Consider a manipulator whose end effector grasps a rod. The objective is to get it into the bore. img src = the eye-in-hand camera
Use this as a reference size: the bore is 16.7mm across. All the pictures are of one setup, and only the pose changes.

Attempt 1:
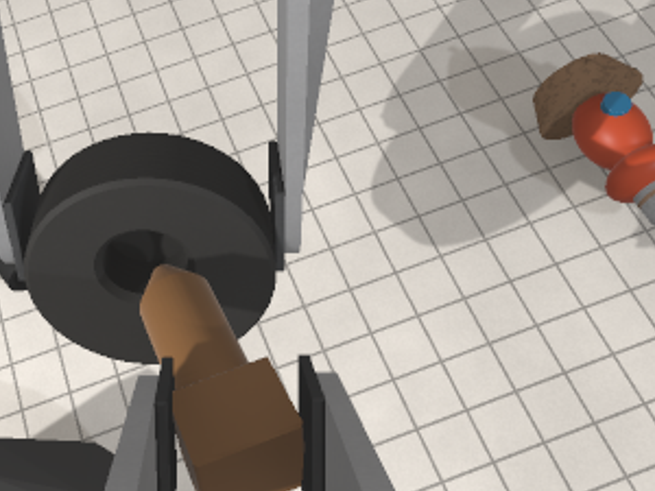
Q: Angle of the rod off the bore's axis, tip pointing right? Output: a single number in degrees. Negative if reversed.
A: -19
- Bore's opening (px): (144, 268)
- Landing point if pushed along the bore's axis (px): (162, 269)
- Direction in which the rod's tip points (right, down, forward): [-0.33, -0.59, 0.74]

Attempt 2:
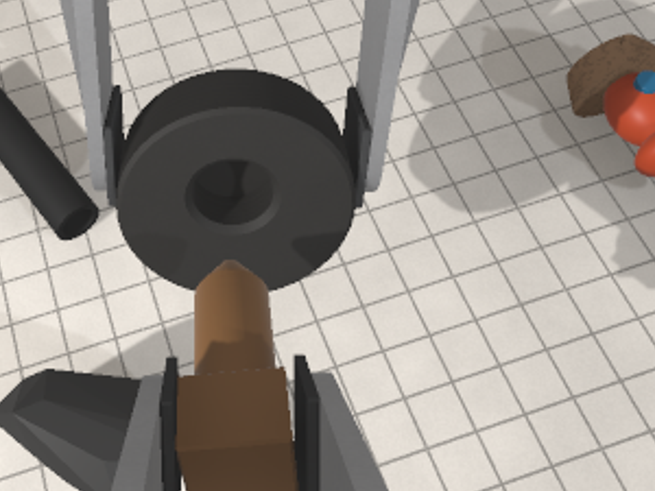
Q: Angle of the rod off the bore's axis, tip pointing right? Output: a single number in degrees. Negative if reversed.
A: 0
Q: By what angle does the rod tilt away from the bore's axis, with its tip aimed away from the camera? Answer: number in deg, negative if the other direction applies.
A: 0
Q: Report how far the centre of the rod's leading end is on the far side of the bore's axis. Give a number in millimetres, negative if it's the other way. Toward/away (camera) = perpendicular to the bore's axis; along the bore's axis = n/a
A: 6.6
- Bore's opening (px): (233, 197)
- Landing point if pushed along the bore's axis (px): (228, 223)
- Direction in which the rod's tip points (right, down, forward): [0.00, -0.61, 0.79]

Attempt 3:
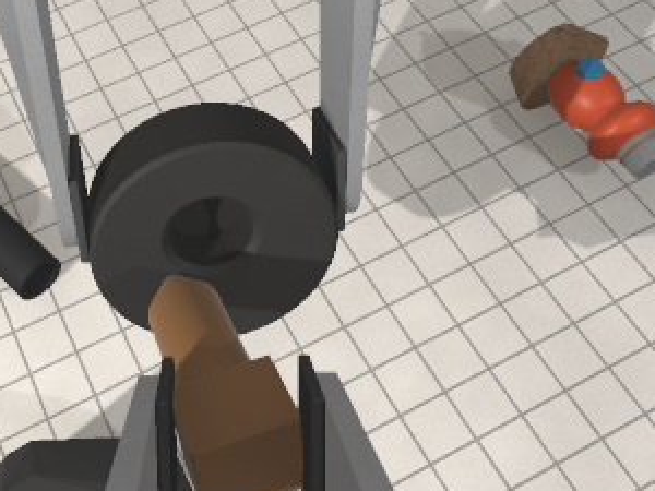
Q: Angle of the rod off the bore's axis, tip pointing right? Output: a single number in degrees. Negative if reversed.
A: -9
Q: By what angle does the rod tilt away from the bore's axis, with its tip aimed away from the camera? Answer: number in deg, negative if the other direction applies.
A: 1
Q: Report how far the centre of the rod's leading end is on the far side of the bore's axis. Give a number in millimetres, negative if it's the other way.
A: 6.9
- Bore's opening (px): (212, 237)
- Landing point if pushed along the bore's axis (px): (171, 273)
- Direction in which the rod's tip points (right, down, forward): [-0.28, -0.52, 0.81]

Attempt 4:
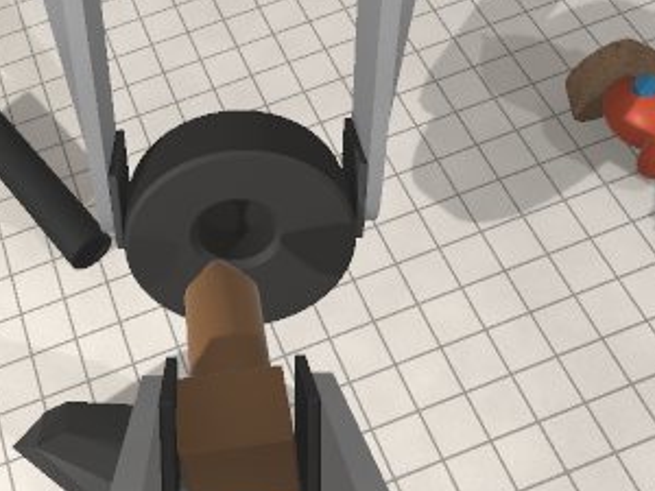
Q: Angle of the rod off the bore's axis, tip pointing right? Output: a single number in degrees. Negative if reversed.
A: -2
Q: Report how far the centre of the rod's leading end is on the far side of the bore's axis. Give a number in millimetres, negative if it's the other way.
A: -3.3
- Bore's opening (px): (236, 235)
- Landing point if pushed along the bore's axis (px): (216, 224)
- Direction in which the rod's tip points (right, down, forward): [-0.06, -0.61, 0.79]

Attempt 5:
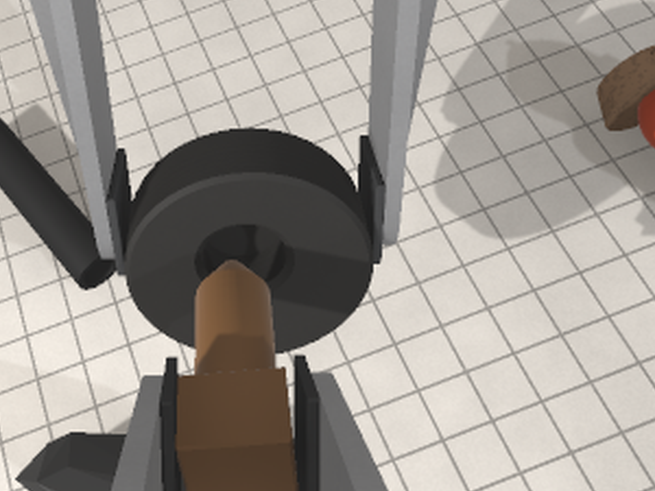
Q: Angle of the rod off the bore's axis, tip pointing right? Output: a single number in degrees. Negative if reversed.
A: 0
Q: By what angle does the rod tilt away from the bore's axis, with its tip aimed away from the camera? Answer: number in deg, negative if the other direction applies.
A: 0
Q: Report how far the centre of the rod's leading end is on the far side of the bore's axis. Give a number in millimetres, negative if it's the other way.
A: 0.1
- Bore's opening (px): (244, 262)
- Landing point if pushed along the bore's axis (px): (231, 263)
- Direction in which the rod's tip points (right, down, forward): [0.01, -0.61, 0.80]

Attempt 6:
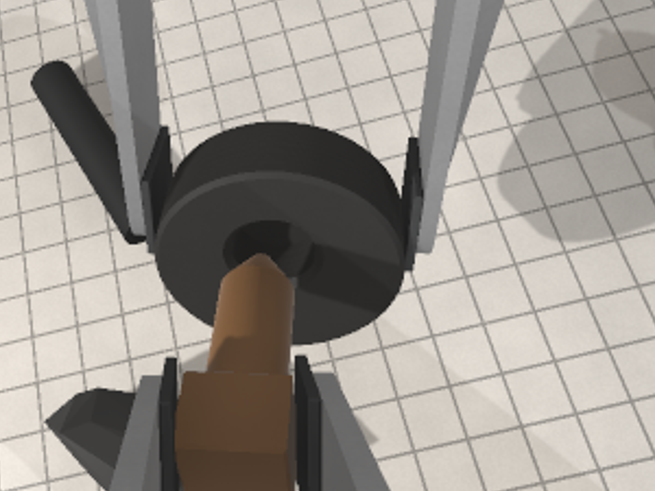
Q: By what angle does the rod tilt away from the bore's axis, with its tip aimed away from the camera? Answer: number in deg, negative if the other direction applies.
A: 2
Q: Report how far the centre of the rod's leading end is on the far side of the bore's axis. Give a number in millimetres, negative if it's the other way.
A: -0.5
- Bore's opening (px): (272, 256)
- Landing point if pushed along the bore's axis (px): (262, 253)
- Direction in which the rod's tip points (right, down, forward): [0.14, -0.65, 0.75]

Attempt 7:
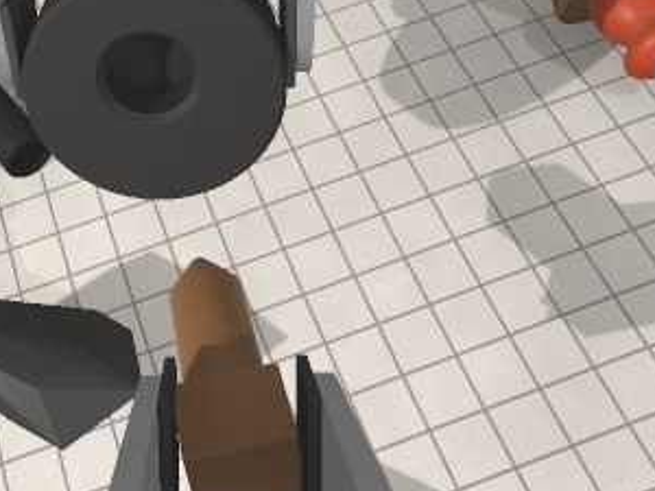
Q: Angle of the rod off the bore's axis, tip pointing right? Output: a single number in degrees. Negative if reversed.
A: -9
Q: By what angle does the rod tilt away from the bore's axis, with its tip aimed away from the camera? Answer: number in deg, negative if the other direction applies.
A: -1
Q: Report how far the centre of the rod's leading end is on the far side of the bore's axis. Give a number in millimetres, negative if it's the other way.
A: 32.1
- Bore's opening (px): (149, 79)
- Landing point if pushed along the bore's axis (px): (199, 217)
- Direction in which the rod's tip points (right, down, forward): [-0.15, -0.62, 0.77]

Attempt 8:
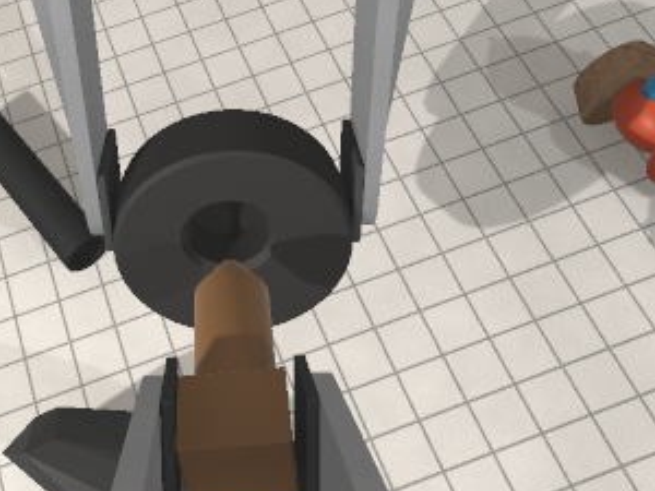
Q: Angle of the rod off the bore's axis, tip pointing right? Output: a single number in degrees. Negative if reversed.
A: 0
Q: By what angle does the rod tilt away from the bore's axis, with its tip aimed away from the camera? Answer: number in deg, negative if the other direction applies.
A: 0
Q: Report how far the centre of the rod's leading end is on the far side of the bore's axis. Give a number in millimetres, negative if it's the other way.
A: 0.0
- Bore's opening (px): (229, 238)
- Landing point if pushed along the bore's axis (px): (229, 238)
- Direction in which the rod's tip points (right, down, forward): [0.00, -0.61, 0.79]
